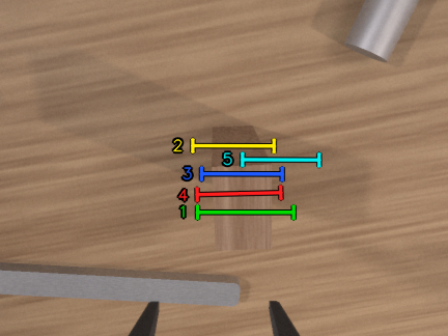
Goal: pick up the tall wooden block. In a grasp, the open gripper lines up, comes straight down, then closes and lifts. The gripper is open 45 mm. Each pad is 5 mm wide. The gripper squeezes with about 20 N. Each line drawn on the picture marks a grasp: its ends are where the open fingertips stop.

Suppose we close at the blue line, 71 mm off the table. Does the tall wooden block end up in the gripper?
Yes.
